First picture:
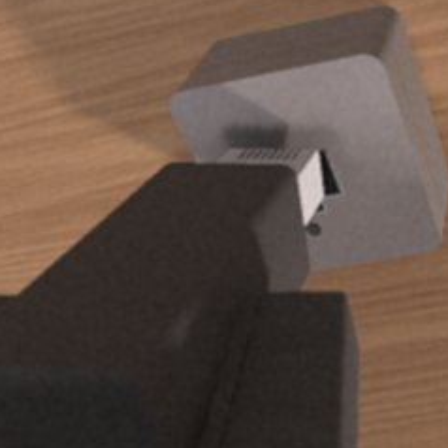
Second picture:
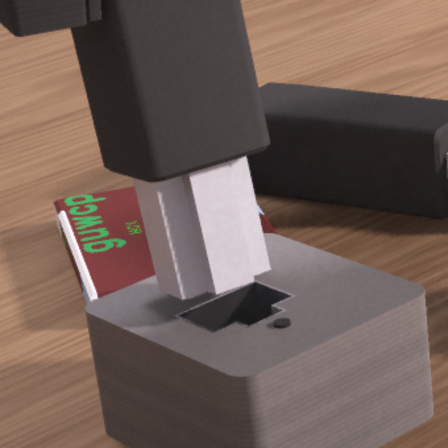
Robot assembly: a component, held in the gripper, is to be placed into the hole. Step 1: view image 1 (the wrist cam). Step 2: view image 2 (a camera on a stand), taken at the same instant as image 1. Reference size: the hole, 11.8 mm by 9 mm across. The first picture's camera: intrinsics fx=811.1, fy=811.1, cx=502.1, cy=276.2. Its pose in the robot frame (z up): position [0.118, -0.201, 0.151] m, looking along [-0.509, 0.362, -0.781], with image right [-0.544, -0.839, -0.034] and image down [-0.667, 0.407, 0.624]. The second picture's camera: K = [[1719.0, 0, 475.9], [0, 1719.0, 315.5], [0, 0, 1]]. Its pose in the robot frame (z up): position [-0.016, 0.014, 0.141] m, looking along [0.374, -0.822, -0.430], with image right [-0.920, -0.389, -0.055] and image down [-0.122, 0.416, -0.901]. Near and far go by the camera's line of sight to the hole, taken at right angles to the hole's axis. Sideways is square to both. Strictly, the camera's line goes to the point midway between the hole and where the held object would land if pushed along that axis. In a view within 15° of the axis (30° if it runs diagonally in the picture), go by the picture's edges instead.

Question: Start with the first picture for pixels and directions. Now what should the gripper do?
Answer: Swing the component's rear end 6° right and 7° away from the camera, pivoting on its leading end. Roll it 12° counterclockwise, as seen from its rear end. Move the component 2.1 mm right and 1.9 mm away from the camera. Then slide it straight in.
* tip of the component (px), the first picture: (278, 172)
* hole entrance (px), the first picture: (292, 179)
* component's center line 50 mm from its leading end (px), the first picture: (88, 410)
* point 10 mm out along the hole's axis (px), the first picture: (274, 221)
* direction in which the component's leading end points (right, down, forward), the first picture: [0.06, -0.49, 0.87]
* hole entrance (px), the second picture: (235, 306)
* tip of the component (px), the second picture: (215, 282)
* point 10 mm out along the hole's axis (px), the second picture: (225, 227)
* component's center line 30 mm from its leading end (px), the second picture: (158, 31)
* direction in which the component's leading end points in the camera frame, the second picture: [0.17, 0.93, 0.32]
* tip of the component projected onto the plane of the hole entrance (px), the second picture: (218, 300)
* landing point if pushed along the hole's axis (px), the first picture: (282, 162)
